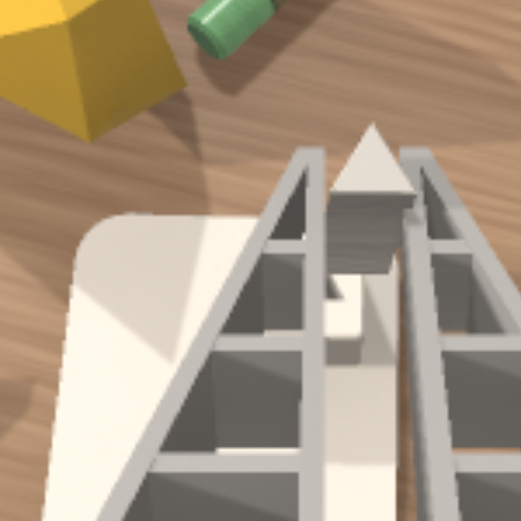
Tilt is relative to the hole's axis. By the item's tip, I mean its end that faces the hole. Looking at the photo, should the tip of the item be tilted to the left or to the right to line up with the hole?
To the right.
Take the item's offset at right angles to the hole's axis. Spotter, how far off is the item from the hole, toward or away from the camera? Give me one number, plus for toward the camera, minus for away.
+7.7 mm
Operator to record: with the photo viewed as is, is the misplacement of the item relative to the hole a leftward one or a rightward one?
Rightward
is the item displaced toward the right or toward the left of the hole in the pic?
toward the right
